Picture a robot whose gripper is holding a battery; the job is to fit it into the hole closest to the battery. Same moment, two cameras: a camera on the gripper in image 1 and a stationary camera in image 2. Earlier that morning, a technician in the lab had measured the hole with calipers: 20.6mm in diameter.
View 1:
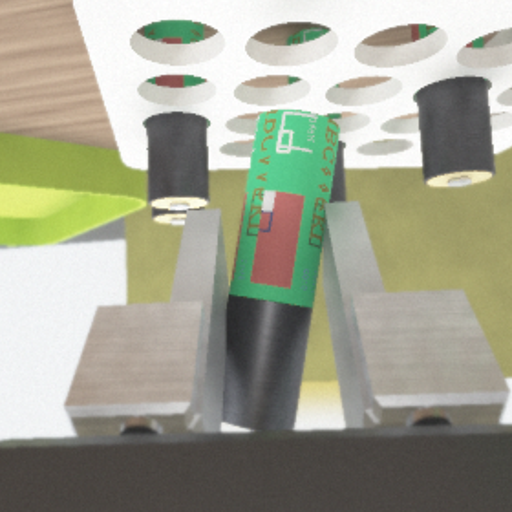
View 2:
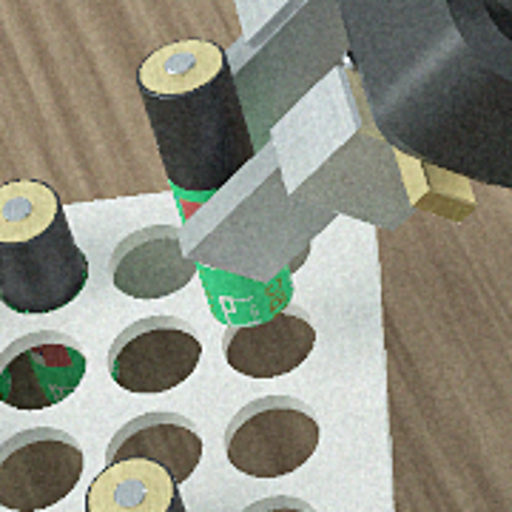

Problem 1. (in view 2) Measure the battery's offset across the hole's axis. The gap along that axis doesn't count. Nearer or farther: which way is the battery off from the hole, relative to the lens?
Nearer
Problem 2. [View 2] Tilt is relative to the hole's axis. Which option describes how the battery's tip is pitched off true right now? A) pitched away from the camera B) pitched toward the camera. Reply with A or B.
B
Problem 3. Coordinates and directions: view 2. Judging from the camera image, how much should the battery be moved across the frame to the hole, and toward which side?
1.1 mm toward the right
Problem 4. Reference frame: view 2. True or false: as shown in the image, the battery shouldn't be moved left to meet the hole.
True
